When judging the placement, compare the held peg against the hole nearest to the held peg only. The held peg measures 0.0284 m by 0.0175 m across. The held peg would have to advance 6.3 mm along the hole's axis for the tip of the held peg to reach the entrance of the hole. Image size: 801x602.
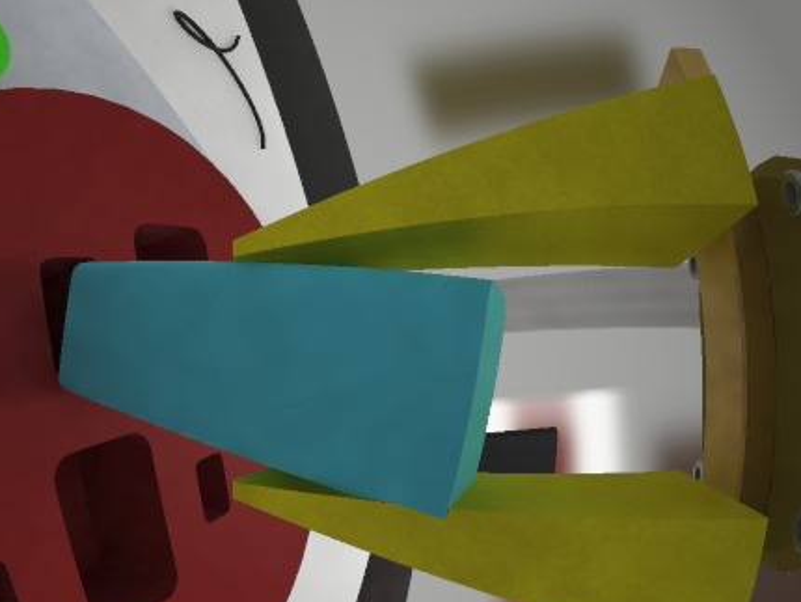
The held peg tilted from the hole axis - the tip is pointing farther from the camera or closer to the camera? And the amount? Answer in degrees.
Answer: 5° farther

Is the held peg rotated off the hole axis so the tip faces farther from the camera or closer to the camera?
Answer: Farther

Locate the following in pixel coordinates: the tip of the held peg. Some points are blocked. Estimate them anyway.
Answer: (97, 328)

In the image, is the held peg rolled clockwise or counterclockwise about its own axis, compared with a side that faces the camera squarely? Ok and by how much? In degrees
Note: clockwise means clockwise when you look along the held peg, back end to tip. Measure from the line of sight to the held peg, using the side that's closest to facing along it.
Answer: 3° counterclockwise

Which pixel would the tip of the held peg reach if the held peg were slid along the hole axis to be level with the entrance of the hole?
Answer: (82, 332)

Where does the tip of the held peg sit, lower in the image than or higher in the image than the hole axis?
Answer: Lower

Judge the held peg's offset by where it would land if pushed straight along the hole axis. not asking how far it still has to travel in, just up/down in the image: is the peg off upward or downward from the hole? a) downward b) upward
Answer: a

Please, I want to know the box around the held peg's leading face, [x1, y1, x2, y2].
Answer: [57, 259, 136, 391]

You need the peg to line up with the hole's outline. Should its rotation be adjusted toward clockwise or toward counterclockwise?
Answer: It should be adjusted toward counterclockwise.

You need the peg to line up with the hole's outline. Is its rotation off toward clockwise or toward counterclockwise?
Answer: It's off toward clockwise.

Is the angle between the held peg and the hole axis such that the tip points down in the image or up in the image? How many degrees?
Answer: 13° up

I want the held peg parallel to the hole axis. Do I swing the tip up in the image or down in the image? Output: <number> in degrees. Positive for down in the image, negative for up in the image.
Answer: 13

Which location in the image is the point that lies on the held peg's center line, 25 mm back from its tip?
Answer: (172, 342)

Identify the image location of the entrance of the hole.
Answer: (78, 316)
